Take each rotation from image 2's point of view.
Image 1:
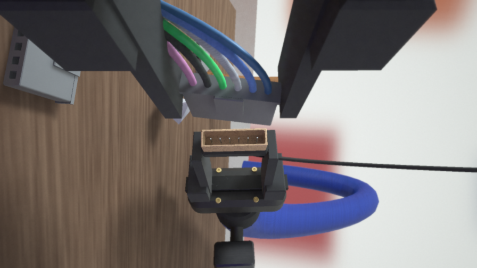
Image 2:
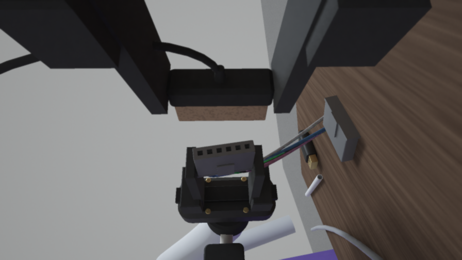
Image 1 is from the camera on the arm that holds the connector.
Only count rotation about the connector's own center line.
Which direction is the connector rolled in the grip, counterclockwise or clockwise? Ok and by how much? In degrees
counterclockwise, 7.2 degrees
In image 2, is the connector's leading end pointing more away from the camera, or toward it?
toward
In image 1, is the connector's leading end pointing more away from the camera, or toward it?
away
